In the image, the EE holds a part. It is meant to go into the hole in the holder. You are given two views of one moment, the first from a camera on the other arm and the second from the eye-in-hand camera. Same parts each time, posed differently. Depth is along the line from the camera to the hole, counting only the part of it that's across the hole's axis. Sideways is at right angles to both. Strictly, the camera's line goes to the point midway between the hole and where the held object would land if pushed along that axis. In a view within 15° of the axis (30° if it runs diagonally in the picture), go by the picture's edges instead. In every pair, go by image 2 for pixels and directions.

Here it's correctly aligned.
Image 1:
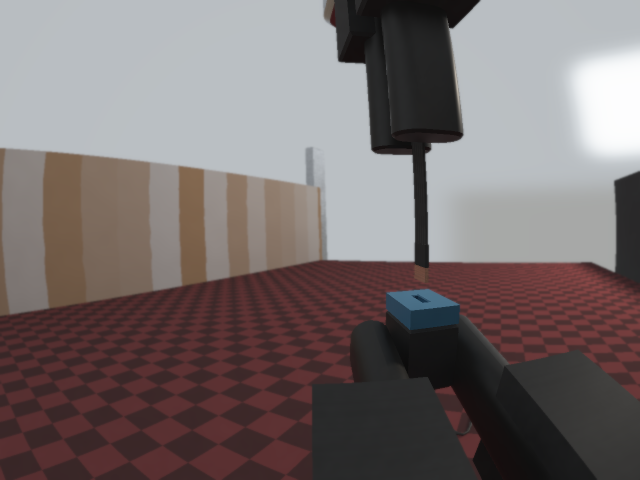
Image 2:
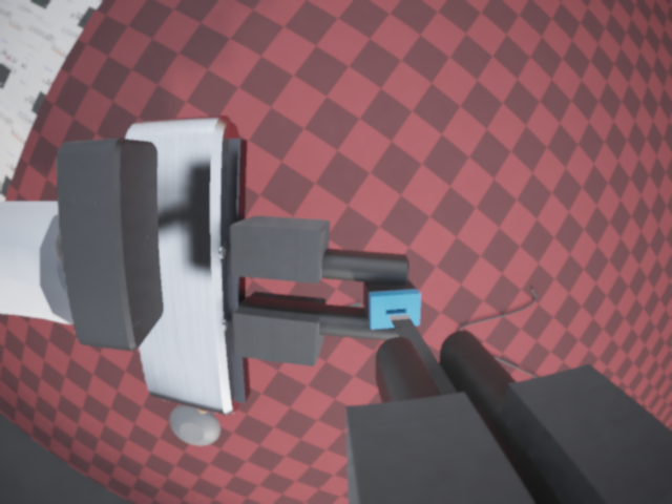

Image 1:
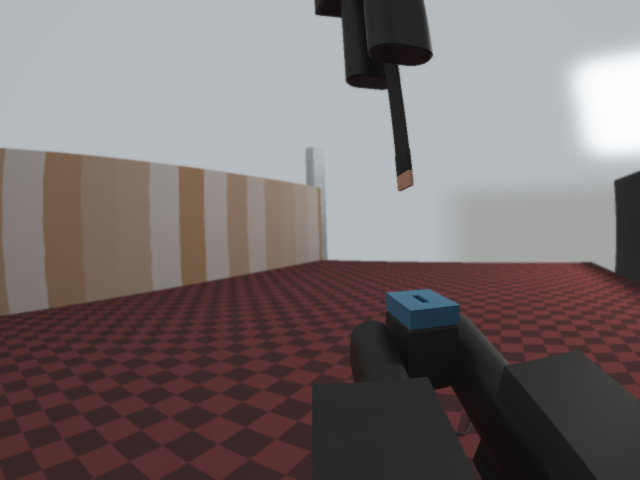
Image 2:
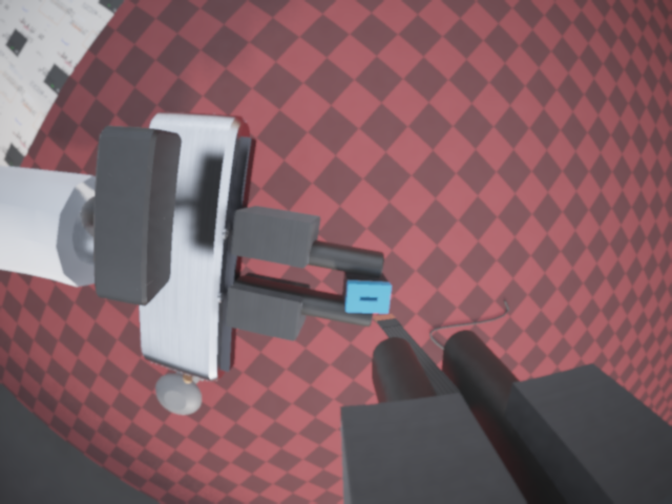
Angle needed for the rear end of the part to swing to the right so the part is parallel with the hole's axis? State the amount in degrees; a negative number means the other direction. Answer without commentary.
-7

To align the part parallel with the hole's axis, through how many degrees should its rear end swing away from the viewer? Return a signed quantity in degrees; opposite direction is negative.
-4

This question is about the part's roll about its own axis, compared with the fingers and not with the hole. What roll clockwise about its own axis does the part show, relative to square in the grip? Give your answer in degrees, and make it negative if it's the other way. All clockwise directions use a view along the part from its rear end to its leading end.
0

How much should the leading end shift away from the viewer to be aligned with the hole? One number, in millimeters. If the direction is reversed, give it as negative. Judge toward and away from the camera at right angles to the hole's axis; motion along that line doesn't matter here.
3
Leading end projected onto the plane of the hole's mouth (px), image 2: (370, 290)

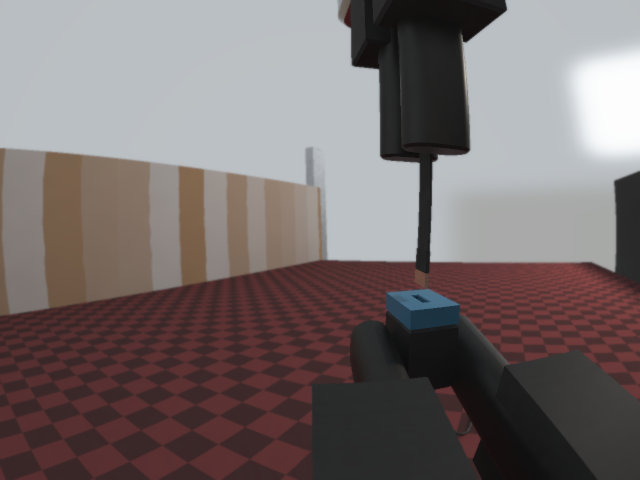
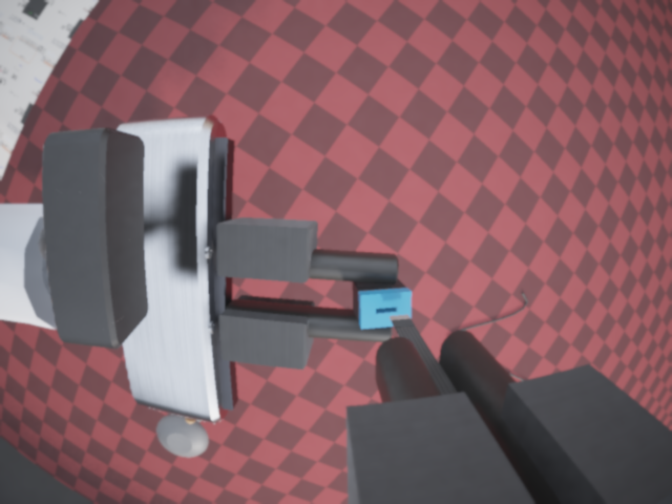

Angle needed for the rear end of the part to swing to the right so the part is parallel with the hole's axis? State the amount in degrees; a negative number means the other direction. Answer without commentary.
2

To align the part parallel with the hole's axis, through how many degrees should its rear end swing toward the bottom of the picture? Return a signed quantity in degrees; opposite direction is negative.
-3

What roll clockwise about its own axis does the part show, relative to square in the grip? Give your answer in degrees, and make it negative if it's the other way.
0

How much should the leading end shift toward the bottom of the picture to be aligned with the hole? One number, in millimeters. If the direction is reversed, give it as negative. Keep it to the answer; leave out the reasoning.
-2
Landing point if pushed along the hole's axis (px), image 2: (396, 313)

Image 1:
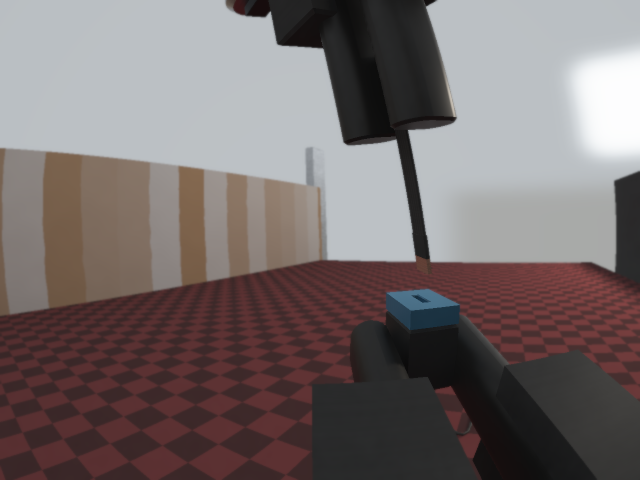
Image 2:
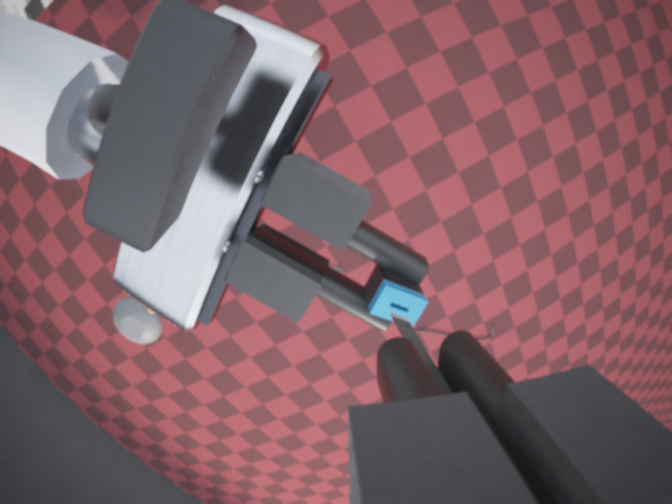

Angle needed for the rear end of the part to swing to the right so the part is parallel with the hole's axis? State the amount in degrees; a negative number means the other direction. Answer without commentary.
-5

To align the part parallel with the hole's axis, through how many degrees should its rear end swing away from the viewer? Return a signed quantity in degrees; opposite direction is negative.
9

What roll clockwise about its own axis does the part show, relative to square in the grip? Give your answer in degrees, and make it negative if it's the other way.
25

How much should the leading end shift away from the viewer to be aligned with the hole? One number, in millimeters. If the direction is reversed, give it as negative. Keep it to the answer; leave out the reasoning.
2
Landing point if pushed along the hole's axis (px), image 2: (395, 305)

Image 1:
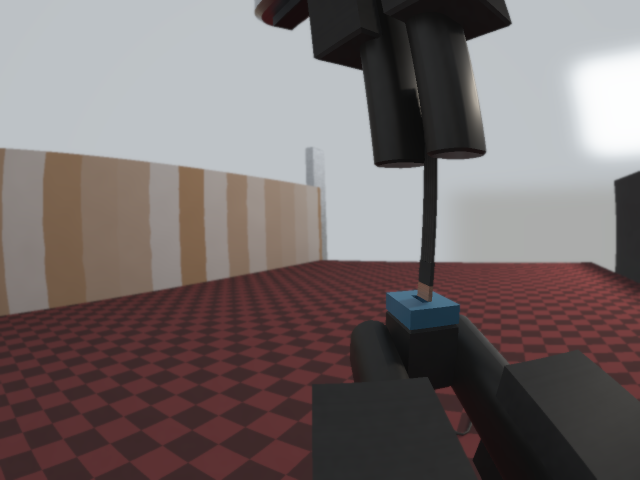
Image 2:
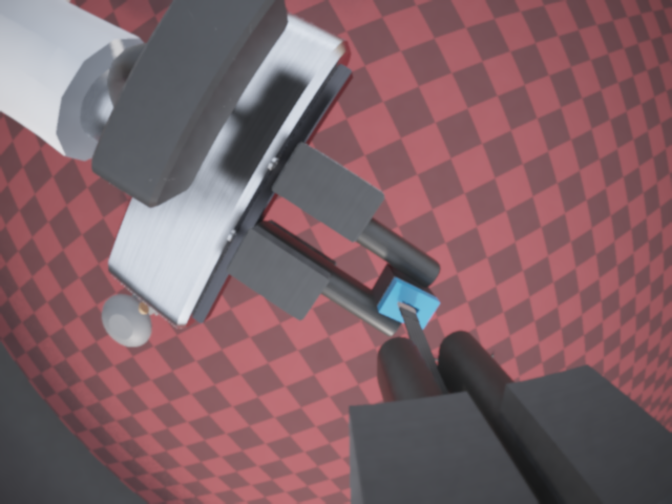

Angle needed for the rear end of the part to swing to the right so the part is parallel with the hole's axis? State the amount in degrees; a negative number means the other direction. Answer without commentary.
3

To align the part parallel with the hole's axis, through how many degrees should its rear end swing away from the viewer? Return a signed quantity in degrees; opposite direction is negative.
-2

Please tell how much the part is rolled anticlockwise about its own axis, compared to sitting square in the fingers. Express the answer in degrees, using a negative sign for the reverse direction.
-29

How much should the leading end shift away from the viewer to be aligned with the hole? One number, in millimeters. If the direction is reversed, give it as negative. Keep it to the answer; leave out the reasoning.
2
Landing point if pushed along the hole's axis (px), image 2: (405, 305)
